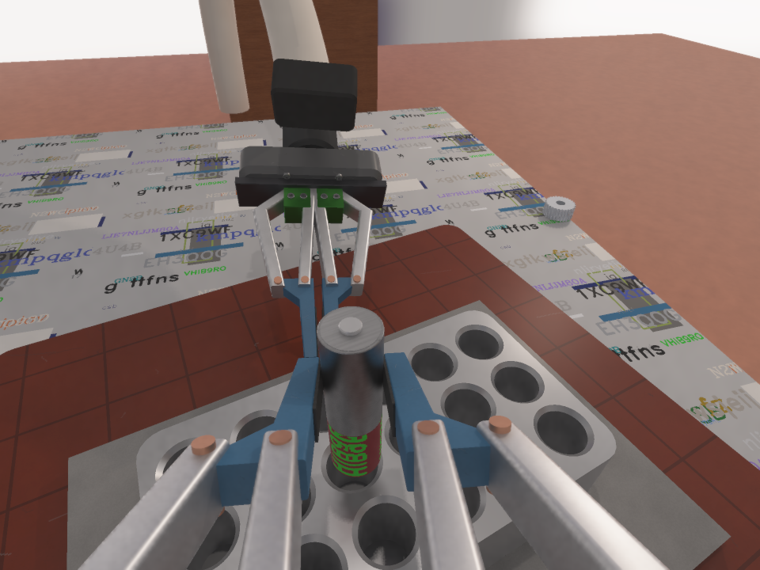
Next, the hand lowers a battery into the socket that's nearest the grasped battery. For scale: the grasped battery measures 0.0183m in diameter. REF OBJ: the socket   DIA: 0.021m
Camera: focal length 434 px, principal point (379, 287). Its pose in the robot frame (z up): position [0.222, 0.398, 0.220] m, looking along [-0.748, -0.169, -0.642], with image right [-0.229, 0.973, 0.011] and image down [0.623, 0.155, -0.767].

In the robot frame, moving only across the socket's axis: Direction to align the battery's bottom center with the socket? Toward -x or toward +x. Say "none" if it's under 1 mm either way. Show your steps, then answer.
Move to the right ≈ -1.8 mm, along [-0.32, 0.95, 0.00]
Move further from the camera ≈ 5.7 mm, along [-0.95, -0.32, 0.00]
x: -1.8 × -0.32 + 5.7 × -0.95 = -4.8 mm
Answer: -x
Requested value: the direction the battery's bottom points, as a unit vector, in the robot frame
[0.00, 0.00, -1.00]
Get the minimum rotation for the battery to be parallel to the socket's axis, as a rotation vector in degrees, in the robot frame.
[0, 0, 0]
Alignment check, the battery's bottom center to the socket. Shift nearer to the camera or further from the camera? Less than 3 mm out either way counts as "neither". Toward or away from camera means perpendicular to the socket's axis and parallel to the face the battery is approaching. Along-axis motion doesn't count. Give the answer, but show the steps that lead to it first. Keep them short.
Bottom at (356, 453), socket at (352, 462)
Gap along the axis ≈ 16.7 mm
Pushed straight in, it lands at (357, 475)
Its miss has a component of 13.9 px nearer to the camera
Scale that way ≈ 2.42 px/mm
Offset = 13.9 / 2.42 = 5.7 mm
Answer: further
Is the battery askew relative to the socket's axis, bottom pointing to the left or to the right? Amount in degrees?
0 degrees
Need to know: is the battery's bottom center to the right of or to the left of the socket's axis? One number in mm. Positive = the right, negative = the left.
1.8
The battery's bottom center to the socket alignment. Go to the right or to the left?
left
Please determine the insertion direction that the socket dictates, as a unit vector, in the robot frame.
[0.00, 0.00, -1.00]
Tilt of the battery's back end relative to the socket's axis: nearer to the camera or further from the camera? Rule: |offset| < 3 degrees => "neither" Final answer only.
neither
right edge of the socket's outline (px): (378, 460)
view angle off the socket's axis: 28 degrees
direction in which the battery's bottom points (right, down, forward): [-0.01, 0.77, 0.64]
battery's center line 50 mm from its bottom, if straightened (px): (352, 364)
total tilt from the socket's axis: 0 degrees
